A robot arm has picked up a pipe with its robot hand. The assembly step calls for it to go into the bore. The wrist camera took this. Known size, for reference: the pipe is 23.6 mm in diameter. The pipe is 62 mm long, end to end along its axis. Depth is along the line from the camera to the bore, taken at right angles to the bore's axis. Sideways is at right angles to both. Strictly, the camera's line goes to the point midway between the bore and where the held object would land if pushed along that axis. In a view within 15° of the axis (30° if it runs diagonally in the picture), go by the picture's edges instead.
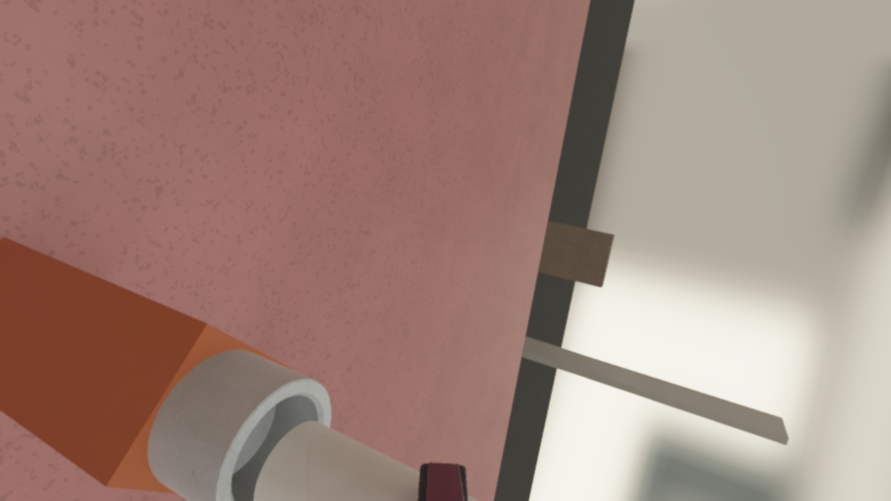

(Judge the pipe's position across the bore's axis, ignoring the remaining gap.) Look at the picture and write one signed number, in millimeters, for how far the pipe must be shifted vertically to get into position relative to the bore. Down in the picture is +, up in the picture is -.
-2.0 mm
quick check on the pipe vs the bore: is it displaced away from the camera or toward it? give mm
away from the camera, 1.7 mm
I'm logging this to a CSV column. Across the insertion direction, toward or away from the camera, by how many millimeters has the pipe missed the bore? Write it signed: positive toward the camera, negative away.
-1.7
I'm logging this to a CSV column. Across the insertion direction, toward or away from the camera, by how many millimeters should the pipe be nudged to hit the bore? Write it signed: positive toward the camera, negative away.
1.7
